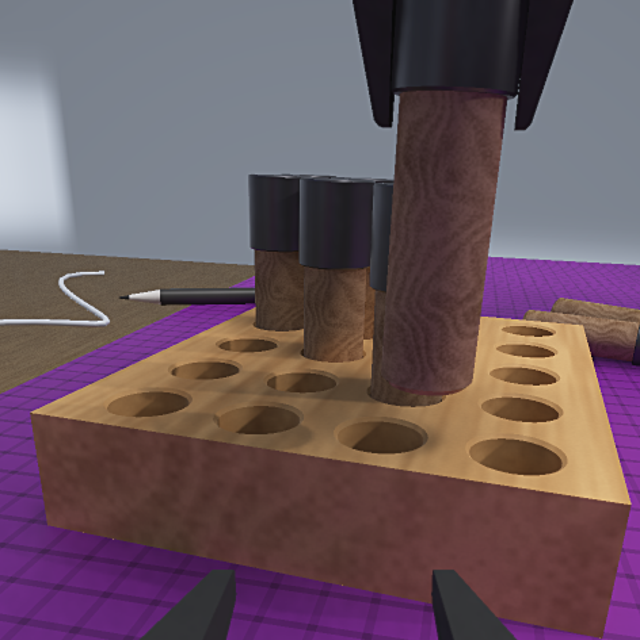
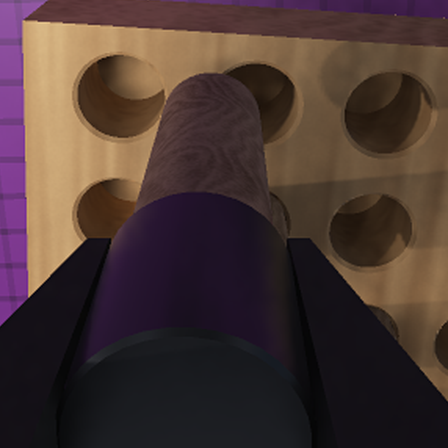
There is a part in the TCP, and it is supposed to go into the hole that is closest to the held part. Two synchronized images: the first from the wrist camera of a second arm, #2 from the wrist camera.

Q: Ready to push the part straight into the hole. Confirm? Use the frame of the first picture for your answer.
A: Not yet. Move the part 8.8 mm left and 4.2 mm farther from the camera. Then push it straight in.
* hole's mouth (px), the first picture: (380, 433)
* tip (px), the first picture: (425, 382)
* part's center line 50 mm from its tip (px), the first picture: (451, 115)
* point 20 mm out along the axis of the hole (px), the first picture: (385, 346)
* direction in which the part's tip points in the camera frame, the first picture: [-0.04, 0.93, 0.37]
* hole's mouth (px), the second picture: (255, 106)
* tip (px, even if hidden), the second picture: (211, 116)
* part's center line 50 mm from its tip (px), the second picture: (199, 259)
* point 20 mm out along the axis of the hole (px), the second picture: (260, 144)
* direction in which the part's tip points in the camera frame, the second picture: [0.02, -0.27, 0.96]
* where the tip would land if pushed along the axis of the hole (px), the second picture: (212, 92)
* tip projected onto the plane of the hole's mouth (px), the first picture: (420, 444)
